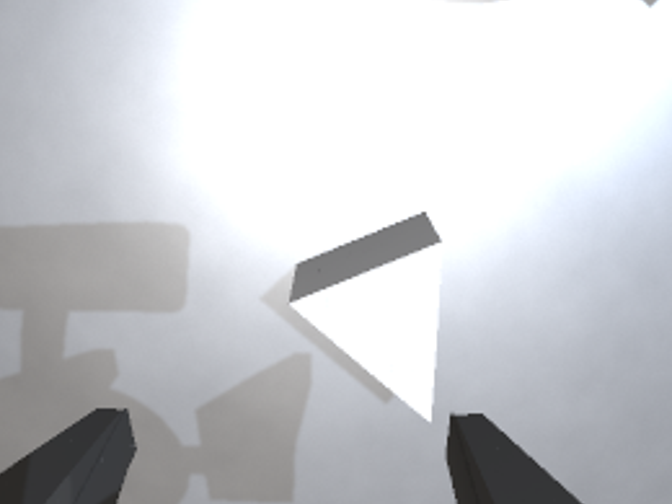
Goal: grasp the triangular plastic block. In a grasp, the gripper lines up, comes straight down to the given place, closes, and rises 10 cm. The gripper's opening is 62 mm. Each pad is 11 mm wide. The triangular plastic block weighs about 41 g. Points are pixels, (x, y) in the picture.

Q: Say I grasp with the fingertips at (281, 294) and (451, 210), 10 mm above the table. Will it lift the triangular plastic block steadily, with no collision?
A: Yes
